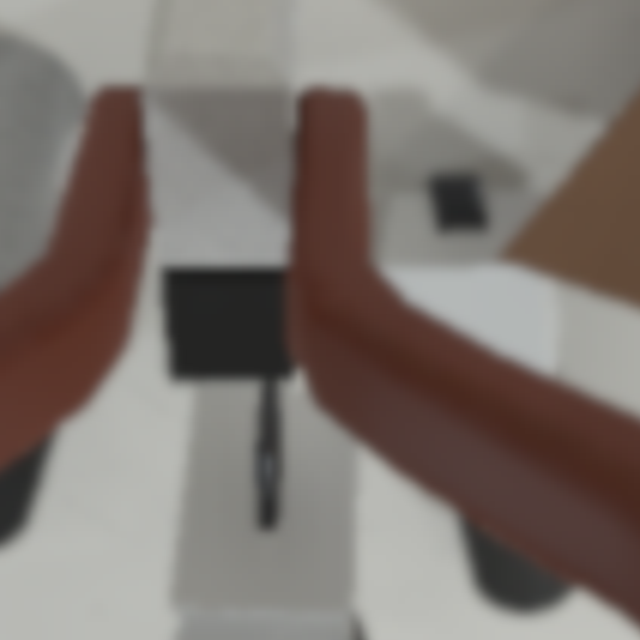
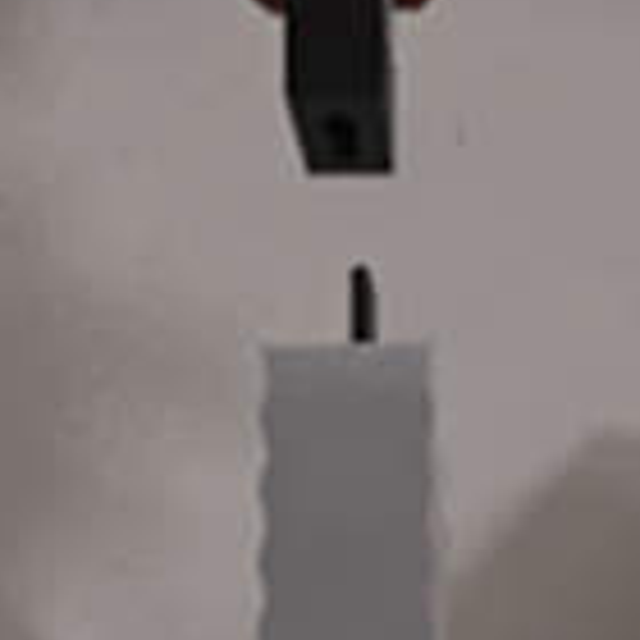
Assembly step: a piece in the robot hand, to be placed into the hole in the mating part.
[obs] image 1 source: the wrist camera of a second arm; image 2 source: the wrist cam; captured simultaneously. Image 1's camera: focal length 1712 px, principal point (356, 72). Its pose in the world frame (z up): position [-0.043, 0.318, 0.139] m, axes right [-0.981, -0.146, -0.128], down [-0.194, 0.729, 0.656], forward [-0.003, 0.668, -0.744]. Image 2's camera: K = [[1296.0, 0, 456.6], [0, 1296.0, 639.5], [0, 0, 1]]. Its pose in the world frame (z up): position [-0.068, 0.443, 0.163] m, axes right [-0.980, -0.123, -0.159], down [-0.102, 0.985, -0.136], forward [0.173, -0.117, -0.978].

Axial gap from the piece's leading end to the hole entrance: 10.9 mm
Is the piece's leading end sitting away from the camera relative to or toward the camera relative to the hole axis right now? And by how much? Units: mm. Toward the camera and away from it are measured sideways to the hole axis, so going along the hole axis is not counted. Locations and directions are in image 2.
Away, 0.2 mm
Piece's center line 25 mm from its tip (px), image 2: (362, 613)
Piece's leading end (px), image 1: (267, 417)
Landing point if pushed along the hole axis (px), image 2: (364, 142)
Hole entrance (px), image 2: (342, 140)
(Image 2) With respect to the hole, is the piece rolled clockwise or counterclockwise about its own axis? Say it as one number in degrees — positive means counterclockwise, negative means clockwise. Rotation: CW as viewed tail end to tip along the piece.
2
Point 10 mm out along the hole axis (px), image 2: (341, 267)
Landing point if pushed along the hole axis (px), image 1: (264, 304)
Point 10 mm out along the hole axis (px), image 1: (241, 413)
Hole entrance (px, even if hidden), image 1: (236, 308)
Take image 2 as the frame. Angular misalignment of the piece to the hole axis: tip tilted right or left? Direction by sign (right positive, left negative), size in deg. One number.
0
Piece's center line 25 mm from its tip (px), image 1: (273, 627)
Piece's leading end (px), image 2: (363, 280)
